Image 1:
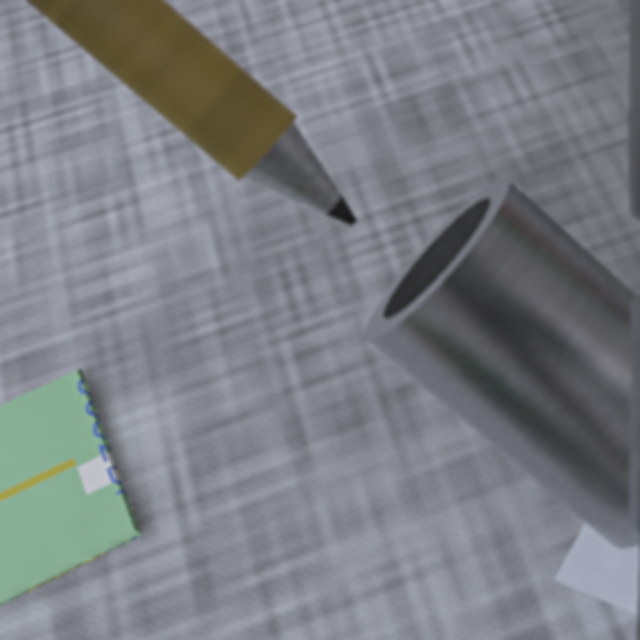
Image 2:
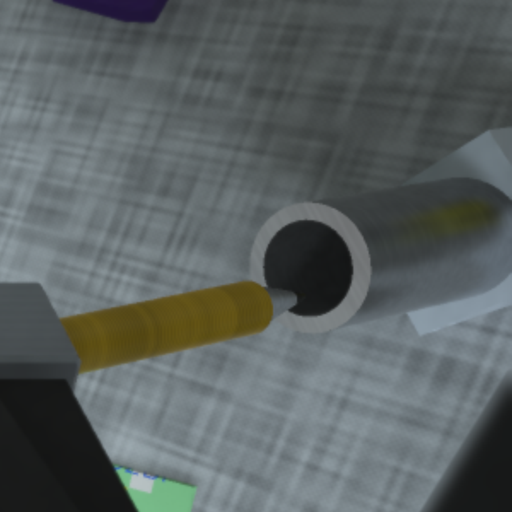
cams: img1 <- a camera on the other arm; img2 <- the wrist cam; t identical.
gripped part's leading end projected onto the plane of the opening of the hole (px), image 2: [348, 286]
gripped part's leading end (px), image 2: [303, 296]

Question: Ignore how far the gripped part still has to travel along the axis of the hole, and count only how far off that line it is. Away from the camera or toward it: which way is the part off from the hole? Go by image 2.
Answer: toward

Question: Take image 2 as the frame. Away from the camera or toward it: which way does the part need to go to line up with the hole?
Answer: away
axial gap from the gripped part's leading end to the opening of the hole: 8.5 mm
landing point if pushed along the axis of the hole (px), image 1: [428, 287]

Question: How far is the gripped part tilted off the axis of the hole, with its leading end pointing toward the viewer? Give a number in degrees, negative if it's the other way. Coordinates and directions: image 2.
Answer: 0
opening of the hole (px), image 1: [436, 257]
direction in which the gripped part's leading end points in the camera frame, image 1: [0.71, 0.66, 0.26]
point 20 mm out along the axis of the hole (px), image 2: [198, 290]
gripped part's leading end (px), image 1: [354, 223]
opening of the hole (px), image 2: [305, 268]
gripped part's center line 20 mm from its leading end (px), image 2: [187, 320]

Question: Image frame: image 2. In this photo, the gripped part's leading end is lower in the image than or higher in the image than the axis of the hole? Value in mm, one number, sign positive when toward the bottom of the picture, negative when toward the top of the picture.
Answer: +3.8

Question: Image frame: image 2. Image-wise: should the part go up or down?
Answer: Up
